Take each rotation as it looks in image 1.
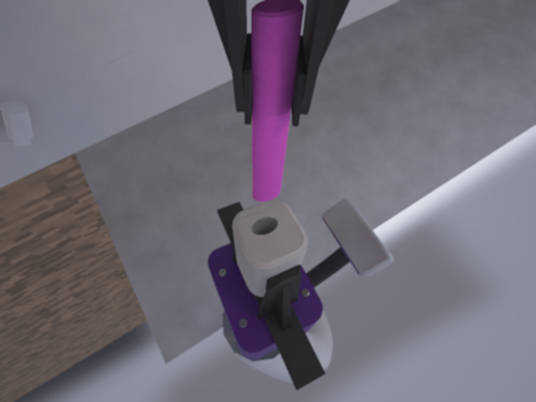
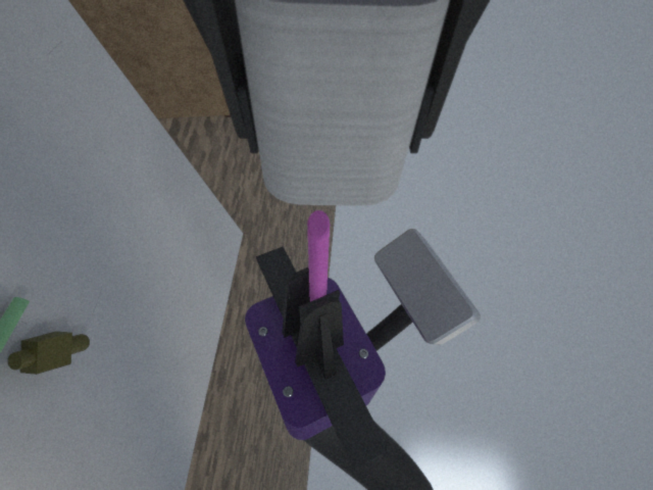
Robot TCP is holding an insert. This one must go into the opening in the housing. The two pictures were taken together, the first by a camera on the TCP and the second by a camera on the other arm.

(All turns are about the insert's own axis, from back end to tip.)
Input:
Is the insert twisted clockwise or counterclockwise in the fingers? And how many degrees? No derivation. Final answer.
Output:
counterclockwise, 27°
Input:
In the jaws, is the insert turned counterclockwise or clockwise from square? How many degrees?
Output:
counterclockwise, 27°
